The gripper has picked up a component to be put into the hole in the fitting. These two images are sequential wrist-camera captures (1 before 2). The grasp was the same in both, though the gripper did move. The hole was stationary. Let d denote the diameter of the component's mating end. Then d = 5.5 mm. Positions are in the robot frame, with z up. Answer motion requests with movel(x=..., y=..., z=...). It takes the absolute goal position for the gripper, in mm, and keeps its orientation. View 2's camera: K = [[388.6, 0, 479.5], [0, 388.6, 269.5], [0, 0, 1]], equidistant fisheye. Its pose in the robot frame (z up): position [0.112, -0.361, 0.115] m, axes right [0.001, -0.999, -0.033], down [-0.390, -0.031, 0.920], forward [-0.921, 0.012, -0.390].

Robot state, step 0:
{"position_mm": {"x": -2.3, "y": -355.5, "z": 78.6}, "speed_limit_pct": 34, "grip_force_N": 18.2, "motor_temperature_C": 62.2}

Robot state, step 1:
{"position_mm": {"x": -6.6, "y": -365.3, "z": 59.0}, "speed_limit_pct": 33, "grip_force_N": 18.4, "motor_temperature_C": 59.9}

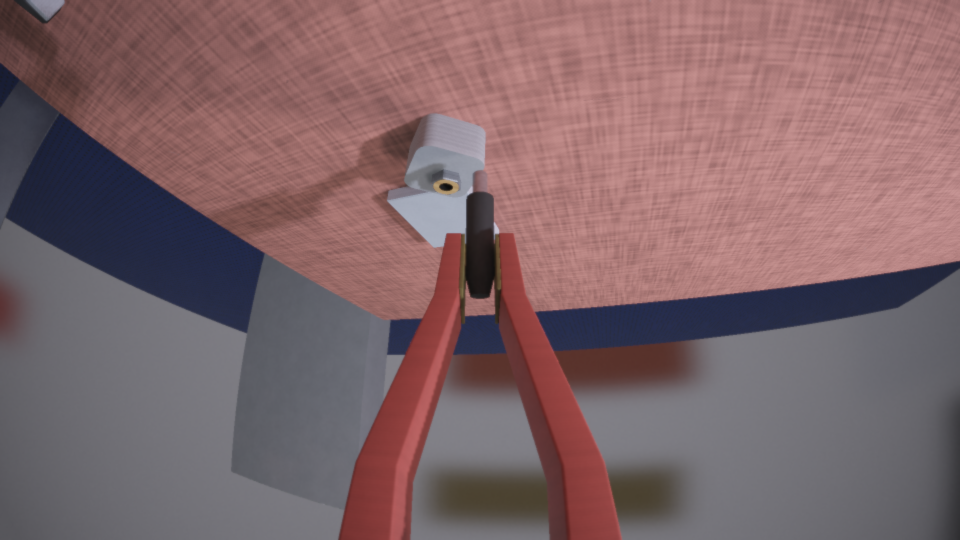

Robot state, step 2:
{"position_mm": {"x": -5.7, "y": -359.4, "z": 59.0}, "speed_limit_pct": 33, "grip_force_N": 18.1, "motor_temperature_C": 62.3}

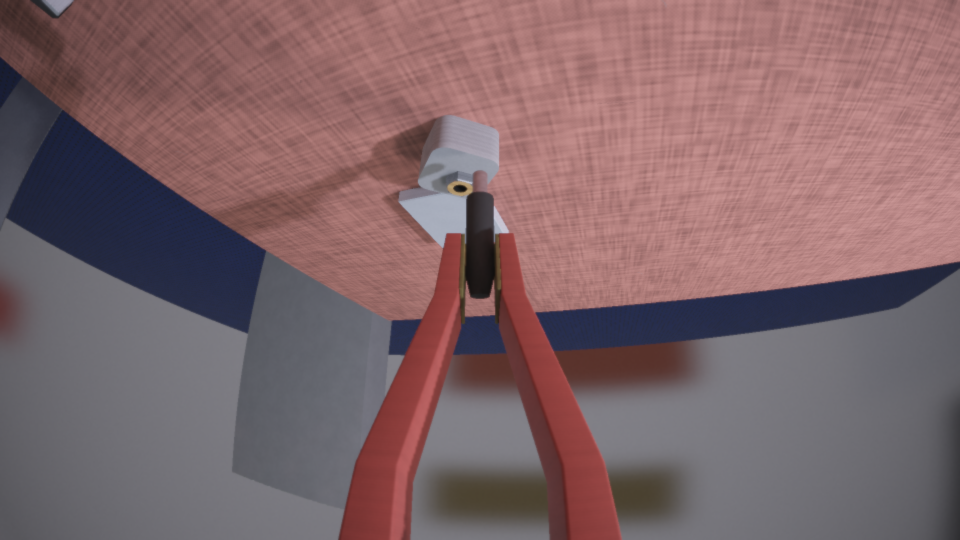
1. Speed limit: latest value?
33%

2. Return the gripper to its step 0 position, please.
movel(x=-2.3, y=-355.5, z=78.6)

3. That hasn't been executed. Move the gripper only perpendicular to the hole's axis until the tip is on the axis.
movel(x=-24.1, y=-351.0, z=59.0)

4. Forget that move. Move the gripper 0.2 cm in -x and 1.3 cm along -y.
movel(x=-7.7, y=-372.4, z=59.0)
